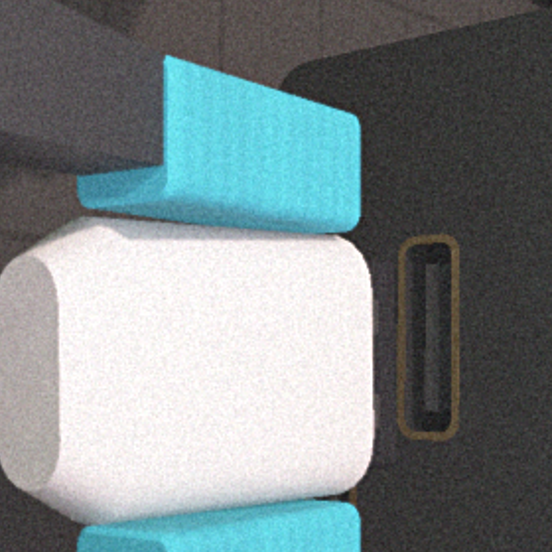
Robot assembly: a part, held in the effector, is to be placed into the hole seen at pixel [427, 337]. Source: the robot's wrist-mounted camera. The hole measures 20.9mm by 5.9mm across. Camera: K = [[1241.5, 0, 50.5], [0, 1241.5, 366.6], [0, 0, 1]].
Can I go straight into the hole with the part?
Not yet. Tilt the part's rear end 2° towards the camera, pivoting on its tip. Move the part 0.28 cm up in the image and 0.42 cm away from the camera. Then push it straight in.
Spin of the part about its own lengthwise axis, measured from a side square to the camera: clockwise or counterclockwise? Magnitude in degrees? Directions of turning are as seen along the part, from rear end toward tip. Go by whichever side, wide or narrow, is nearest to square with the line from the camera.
Clockwise, 1°
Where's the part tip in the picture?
(373, 363)
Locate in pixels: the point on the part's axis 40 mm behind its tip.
(64, 371)
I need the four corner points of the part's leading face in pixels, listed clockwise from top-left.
(350, 262), (395, 259), (397, 467), (352, 464)
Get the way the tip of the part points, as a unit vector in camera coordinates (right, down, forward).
[0.78, -0.02, 0.63]
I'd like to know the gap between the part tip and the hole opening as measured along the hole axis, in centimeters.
1.62 cm
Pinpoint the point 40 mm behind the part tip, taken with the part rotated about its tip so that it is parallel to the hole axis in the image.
(76, 362)
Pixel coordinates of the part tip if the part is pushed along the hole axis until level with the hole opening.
(461, 364)
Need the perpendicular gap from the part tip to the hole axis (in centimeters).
0.50 cm
